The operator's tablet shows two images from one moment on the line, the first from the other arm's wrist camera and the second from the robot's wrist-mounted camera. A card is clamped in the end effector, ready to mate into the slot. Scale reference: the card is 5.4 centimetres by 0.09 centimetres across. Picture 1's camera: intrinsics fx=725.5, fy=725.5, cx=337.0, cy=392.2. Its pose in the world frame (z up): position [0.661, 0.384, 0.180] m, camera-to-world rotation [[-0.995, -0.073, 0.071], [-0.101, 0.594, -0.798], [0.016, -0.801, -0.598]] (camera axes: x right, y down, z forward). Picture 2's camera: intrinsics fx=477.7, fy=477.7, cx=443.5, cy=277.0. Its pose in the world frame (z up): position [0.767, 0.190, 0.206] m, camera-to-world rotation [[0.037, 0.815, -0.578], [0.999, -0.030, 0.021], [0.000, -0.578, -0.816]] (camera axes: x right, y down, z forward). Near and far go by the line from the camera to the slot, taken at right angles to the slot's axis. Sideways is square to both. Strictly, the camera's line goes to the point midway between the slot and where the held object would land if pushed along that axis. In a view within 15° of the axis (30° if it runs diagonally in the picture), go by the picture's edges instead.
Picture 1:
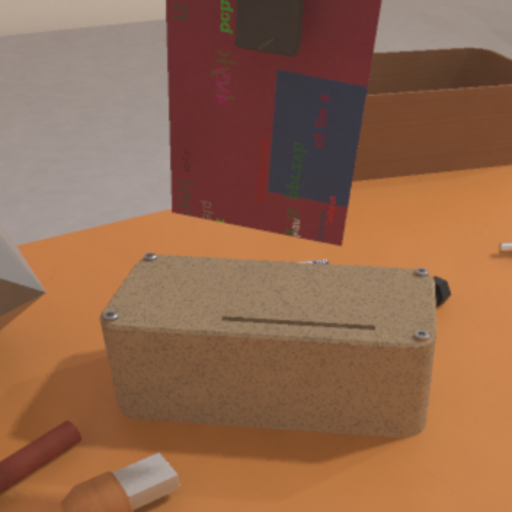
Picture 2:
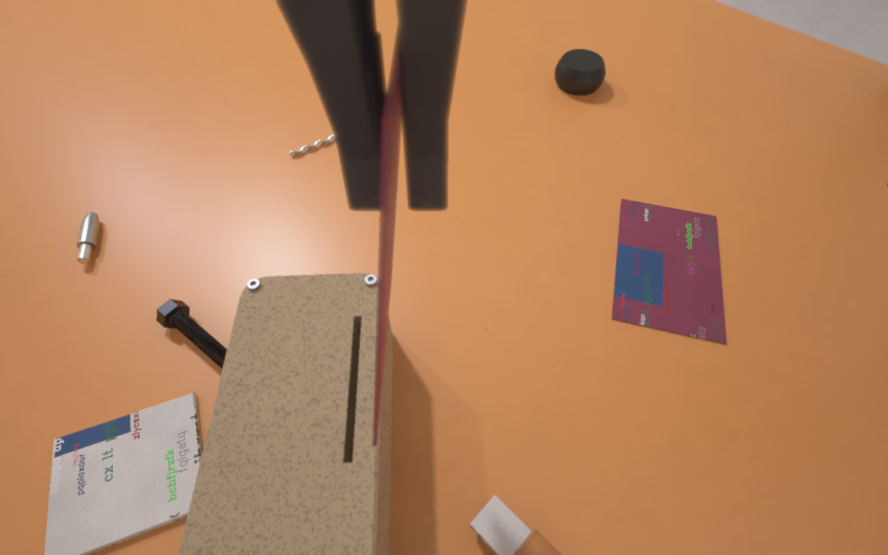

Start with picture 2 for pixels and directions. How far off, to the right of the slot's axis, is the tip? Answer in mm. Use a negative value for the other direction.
11.7

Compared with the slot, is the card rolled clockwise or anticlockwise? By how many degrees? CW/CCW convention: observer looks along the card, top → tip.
3° clockwise

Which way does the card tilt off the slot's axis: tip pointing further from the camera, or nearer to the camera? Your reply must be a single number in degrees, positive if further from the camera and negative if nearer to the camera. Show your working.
Tip at [383, 352]
50 mm back along its center line: [390, 214]
If it were straight, that would be at [356, 237]
The difference has a component of 15.8 px further from the camera
At about 3.8 px/mm, that's 15.8 / 3.8 = 4.2 mm
Its top leans asin(4.2 / 50) = 5° that way, so its tip points nearer to the camera
=> -5

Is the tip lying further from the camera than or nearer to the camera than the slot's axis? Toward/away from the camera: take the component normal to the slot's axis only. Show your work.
Picture 2: tip at [383, 352], slot at [353, 382]
Picture 1: tip at [256, 229], slot at [297, 323]
Let g be the gap along the axis, d the offset away from picture 2's camera, and s the offset to the right in picture 2
s ≈ 11.7 mm
In picture 2 it looks 4.3 mm out along the axis: 0.42 g + 0.9 d - 0.07 s = 4.3
In picture 1 it looks 29.3 mm out along the axis: 0.85 g + 0.09 d - 0.51 s = 29.3
Solving: g = 43.0 mm, d = -14.4 mm
=> Nearer
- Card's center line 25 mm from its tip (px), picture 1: [261, 154]
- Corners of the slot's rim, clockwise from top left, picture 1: [222, 316], [375, 325], [374, 330], [220, 320]
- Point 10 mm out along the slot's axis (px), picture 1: [297, 298]
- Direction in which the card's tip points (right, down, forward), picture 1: [-0.13, 0.70, 0.70]
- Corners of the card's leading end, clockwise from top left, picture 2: [388, 284], [391, 285], [377, 441], [373, 441]
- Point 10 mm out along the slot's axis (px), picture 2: [348, 371]
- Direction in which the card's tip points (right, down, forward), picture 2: [-0.12, 0.68, 0.72]
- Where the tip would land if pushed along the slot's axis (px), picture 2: [396, 407]
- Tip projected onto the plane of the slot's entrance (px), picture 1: [263, 344]
